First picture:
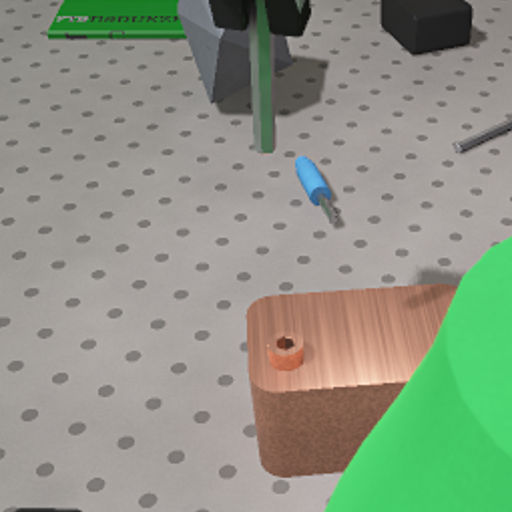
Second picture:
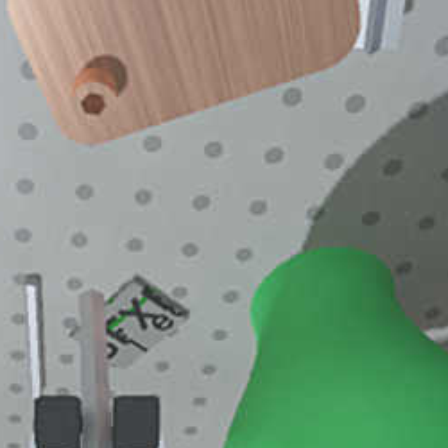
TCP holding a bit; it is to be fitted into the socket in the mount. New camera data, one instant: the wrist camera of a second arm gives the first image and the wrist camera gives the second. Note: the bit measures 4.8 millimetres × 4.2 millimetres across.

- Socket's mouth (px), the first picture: [285, 343]
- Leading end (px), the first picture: [265, 149]
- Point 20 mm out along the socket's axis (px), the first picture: [280, 284]
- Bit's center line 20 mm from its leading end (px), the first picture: [262, 57]
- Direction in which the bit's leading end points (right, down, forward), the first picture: [-0.07, 0.73, 0.68]
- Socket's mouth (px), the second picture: [93, 104]
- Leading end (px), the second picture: [91, 299]
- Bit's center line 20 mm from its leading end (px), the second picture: [94, 380]
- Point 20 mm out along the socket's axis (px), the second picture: [93, 159]
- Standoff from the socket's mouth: 58.6 mm
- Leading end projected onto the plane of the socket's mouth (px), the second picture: [92, 112]
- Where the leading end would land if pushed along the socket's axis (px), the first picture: [282, 347]

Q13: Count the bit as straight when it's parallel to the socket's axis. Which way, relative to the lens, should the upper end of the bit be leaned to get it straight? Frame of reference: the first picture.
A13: Toward the lens

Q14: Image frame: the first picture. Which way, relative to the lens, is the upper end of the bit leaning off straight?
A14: Away from the lens

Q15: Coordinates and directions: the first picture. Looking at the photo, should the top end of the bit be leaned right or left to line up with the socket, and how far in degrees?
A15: Left, 3°

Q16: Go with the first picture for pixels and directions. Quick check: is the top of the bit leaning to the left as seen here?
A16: No.

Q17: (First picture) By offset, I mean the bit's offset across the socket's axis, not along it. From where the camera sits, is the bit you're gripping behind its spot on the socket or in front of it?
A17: In front

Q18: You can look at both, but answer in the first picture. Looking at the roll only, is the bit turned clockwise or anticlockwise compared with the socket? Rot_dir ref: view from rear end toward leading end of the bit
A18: Clockwise

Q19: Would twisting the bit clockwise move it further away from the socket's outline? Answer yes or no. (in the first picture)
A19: Yes

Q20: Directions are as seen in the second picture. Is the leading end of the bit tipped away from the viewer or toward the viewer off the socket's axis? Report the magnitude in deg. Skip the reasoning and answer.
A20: 4° away

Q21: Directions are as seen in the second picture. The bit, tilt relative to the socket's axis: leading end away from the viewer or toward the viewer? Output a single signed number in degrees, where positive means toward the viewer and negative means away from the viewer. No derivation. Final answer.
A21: -4

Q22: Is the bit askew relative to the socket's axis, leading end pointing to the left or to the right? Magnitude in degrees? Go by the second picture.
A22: 2° left

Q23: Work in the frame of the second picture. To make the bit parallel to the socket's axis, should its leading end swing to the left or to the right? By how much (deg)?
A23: 2° right
